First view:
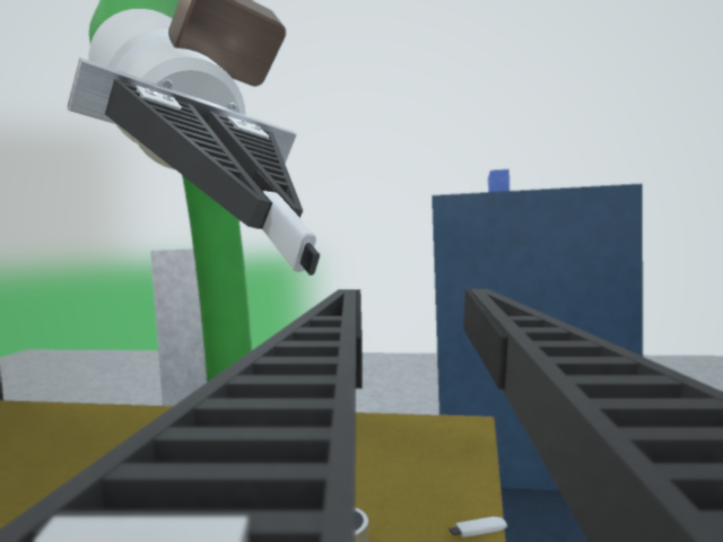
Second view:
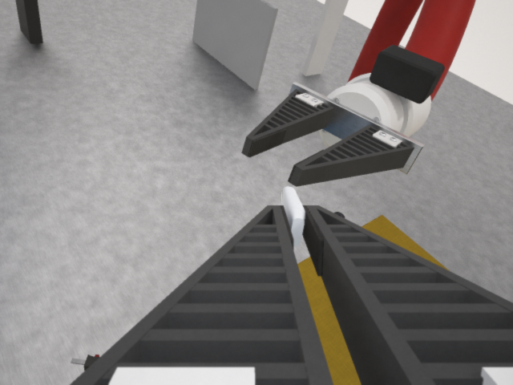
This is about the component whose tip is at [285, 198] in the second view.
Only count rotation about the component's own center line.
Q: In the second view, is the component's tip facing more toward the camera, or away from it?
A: Away
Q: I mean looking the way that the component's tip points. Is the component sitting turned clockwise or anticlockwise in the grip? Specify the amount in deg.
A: Clockwise, 8 deg
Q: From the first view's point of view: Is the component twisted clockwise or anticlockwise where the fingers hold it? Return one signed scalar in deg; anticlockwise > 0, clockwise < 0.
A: 8
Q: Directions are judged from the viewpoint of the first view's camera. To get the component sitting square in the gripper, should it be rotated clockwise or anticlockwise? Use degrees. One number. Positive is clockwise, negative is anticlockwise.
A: 8
